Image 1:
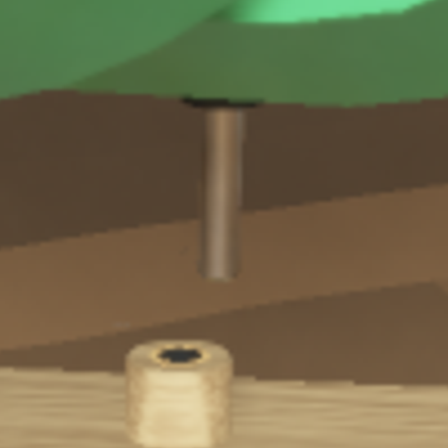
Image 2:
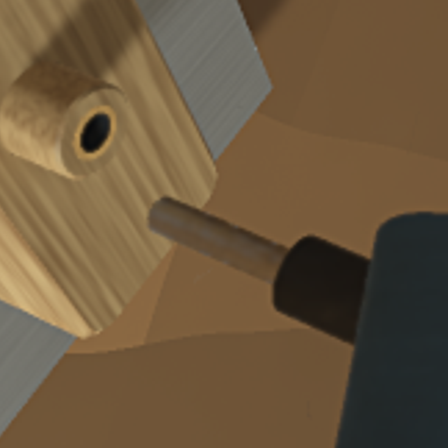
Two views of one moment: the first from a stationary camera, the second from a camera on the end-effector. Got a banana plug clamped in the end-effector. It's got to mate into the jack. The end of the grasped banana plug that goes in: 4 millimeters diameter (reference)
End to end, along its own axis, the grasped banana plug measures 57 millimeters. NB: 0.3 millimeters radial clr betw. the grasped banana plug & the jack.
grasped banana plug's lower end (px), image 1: (218, 277)
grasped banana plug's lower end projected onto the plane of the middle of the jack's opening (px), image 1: (215, 369)
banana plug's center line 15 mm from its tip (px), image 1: (222, 128)
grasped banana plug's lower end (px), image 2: (156, 212)
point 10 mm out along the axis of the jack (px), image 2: (169, 164)
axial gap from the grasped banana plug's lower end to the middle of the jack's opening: 9.6 mm
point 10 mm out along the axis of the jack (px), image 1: (182, 260)
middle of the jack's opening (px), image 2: (95, 132)
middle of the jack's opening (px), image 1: (179, 355)
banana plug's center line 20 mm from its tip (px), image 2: (314, 281)
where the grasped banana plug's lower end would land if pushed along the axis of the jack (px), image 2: (85, 181)
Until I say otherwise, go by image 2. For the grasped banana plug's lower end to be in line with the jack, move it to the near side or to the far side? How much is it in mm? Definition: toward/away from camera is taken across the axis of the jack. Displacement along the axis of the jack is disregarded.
near side, 2.2 mm
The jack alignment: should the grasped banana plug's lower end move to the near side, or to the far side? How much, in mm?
near side, 2.2 mm
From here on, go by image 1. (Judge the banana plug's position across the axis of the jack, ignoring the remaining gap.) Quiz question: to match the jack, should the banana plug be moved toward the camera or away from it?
Away from it
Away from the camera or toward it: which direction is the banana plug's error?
Toward the camera.
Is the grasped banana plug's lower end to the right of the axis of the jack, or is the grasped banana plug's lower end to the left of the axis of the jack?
right
